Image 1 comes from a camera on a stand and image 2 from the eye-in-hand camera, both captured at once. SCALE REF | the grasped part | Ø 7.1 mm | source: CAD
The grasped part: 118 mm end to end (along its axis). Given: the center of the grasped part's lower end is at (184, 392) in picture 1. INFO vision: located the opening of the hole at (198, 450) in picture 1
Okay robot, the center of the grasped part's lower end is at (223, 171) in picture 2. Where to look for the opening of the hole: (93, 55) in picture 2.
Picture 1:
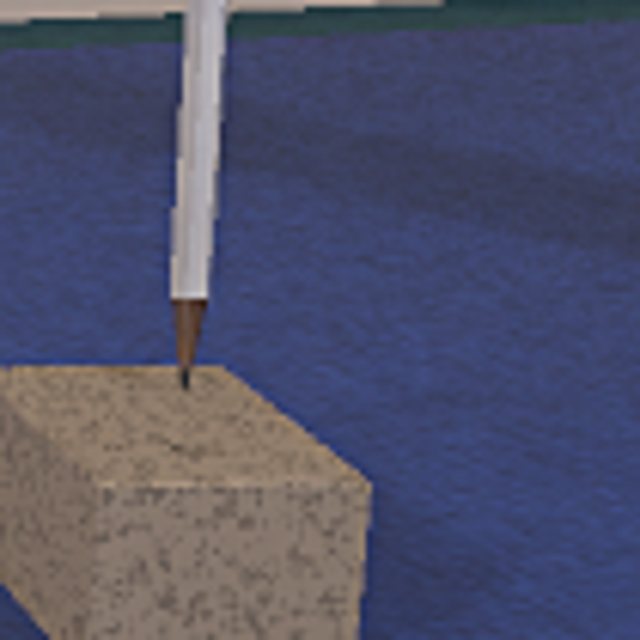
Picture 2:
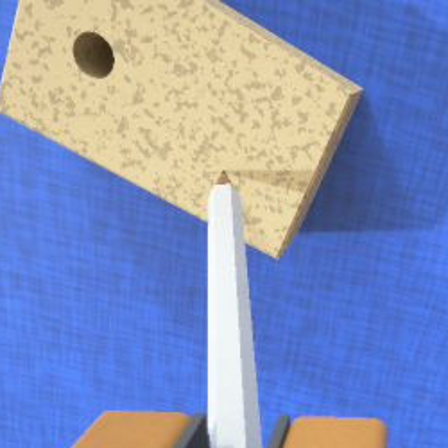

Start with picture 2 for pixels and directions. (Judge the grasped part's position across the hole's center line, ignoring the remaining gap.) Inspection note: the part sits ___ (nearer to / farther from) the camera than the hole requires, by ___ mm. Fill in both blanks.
Nearer to, 22 mm
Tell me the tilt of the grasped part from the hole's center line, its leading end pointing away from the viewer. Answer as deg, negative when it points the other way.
11.3
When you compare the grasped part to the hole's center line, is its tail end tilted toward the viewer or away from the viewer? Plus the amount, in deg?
toward, 11.3 deg
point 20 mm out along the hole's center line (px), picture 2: (49, 53)
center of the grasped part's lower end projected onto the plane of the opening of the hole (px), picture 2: (223, 171)
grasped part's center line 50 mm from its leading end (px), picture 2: (227, 273)
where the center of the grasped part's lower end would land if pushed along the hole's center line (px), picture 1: (184, 394)
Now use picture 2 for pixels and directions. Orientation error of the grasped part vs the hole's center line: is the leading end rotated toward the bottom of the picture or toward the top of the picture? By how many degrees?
up, 15.2 deg
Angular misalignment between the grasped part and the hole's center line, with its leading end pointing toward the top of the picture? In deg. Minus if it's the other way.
15.2
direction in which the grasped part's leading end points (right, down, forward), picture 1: [-0.07, 1.00, -0.05]
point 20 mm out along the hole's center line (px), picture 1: (208, 328)
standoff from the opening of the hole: 0 mm
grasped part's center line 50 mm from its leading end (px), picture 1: (202, 97)
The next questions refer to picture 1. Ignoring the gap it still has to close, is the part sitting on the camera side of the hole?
No
